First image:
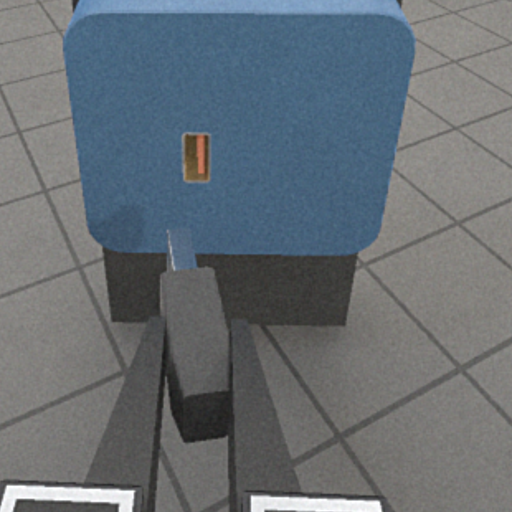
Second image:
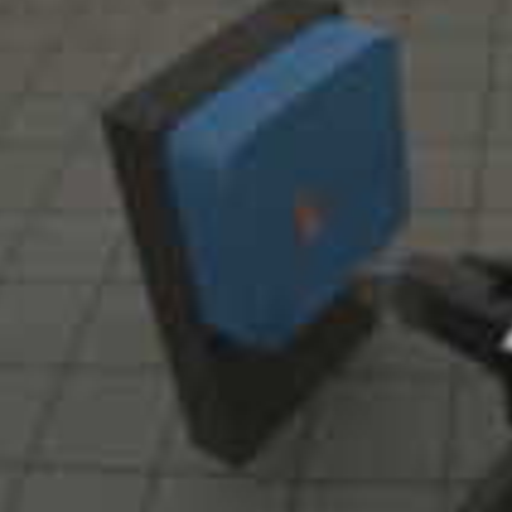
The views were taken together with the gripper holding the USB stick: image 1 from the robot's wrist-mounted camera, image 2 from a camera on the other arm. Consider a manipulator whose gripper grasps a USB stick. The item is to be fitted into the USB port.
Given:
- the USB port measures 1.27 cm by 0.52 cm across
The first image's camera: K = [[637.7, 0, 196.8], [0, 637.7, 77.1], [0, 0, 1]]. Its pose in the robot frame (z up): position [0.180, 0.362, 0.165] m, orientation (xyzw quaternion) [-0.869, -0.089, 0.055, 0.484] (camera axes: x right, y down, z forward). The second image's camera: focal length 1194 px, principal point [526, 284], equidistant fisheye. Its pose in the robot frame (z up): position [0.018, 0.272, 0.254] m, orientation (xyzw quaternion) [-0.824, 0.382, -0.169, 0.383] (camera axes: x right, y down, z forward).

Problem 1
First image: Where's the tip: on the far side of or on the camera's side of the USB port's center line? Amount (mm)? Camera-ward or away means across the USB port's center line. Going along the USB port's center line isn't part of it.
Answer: 10.2 mm to the far side
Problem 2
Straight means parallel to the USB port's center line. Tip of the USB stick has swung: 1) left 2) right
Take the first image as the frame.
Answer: 1
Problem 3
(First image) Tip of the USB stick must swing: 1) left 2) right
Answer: 2
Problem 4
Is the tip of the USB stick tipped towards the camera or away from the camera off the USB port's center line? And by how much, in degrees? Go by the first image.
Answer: 0.8° away
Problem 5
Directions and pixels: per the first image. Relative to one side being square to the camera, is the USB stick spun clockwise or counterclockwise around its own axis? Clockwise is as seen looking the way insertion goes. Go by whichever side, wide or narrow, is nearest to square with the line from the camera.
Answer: clockwise
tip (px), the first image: [178, 250]
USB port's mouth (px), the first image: [196, 158]
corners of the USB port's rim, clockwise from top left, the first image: [183, 134], [208, 134], [208, 181], [184, 180]
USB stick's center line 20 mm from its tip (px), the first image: [192, 336]
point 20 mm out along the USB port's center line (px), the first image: [193, 226]
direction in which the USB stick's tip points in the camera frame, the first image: [-0.15, -0.52, 0.84]
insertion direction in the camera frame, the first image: [0.03, -0.53, 0.85]
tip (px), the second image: [359, 278]
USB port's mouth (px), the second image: [310, 218]
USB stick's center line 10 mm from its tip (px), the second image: [397, 286]
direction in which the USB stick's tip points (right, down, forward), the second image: [-0.94, -0.21, 0.27]
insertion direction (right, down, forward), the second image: [-0.86, -0.32, 0.39]
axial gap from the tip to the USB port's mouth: 16.5 mm
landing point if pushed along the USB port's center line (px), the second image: [307, 257]
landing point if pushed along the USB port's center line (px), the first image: [182, 193]
